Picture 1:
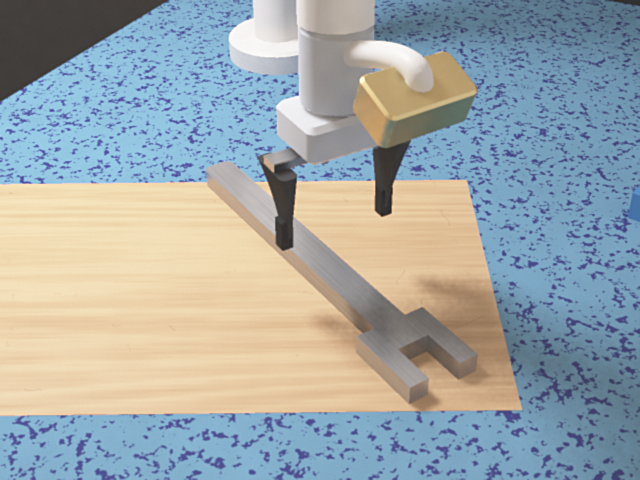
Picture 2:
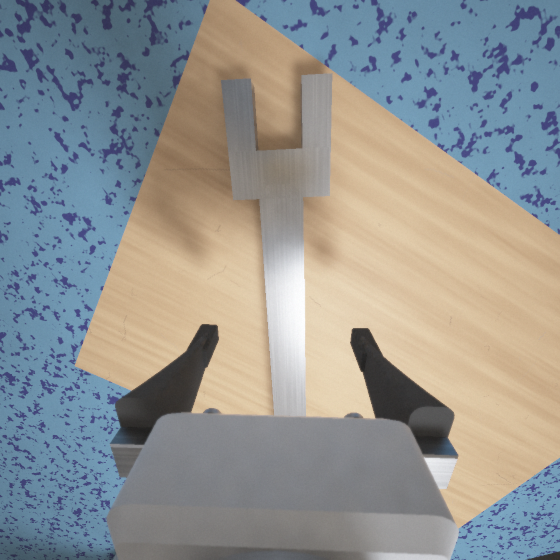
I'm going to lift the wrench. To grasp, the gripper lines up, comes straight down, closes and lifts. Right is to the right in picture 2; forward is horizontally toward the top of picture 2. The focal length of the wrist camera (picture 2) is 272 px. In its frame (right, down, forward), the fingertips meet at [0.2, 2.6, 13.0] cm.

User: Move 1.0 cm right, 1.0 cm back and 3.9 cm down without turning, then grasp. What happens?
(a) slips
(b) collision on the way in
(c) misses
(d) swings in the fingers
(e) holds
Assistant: e
